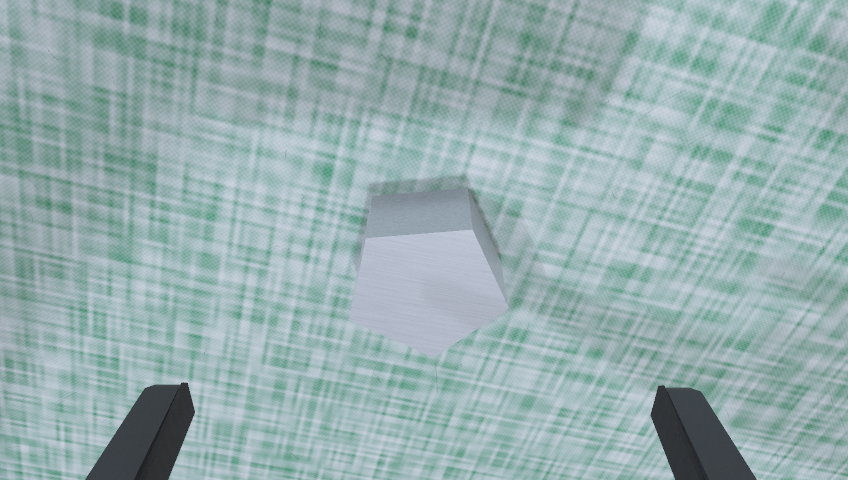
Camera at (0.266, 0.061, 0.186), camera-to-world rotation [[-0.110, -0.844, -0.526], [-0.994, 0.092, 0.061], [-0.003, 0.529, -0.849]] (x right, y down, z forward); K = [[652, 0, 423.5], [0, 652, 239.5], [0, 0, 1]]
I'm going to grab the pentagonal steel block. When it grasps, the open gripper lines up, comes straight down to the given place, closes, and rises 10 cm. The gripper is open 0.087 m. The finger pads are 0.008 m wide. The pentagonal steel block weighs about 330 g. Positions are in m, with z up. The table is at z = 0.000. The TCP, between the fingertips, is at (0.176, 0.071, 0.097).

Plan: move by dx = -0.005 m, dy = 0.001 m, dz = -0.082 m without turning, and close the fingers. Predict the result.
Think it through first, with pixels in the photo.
Open fingertips: (276, 207) and (568, 209)
Their height above the table: 0.016 m
Way in: clear.
The fingers overlap it by 0.010 m from their tips.
They meet a corner or a slope.
That's too steep for friction to hold.
Answer: It slips out as the fingers close.
